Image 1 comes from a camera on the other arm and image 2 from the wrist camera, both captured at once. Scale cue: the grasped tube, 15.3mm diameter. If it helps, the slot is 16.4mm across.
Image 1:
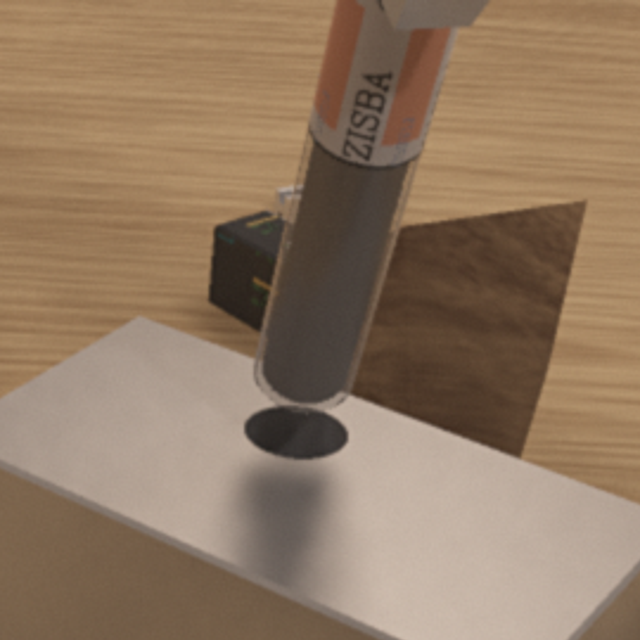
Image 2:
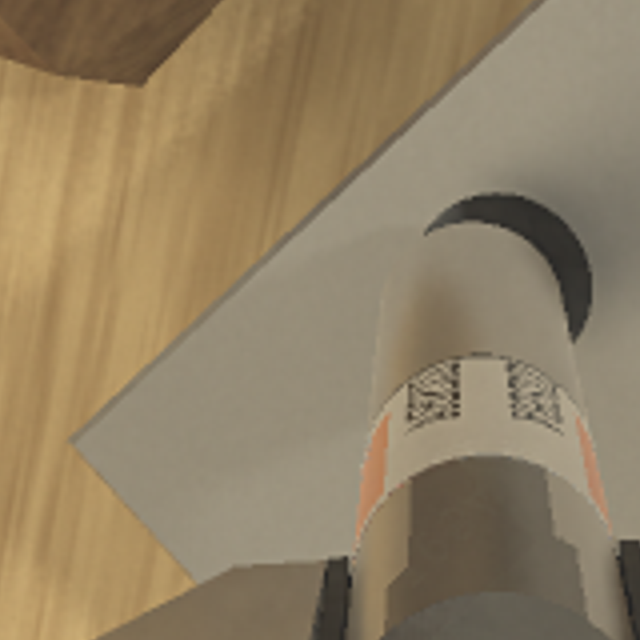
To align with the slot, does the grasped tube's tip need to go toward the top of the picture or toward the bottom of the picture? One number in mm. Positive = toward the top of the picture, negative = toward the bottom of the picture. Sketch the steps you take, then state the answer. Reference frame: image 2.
Leading end at (471, 309), slot at (501, 284)
Gap along the axis ≈ 8.8 mm
Pushed straight in, it lands at (497, 284)
Its miss has a component of 0.4 px toward the bottom of the picture
Scale that way ≈ 11.12 px/mm
Offset = 0.4 / 11.12 = 0.0 mm
Final answer: 0.0
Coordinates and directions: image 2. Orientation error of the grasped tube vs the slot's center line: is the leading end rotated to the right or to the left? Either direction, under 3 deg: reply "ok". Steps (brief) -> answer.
Leading end at (471, 309)
50 mm back along its center line: (481, 491)
If it were straight, that would be at (271, 494)
The difference has a component of 201.5 px to the right
At about 14.9 px/mm, that's 201.5 / 14.9 = 13.5 mm
Its rear end leans asin(13.5 / 50) = 16° that way, so its leading end points to the left
Final answer: Left
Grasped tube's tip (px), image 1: (301, 380)
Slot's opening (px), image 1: (296, 431)
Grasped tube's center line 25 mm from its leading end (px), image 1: (335, 251)
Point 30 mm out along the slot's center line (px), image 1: (319, 251)
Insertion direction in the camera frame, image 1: [-0.03, 0.77, 0.63]
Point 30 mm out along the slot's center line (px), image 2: (403, 375)
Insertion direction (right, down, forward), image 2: [0.22, -0.18, 0.96]
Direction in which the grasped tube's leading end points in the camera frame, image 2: [-0.05, -0.17, 0.98]
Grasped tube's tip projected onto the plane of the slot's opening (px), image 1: (295, 430)
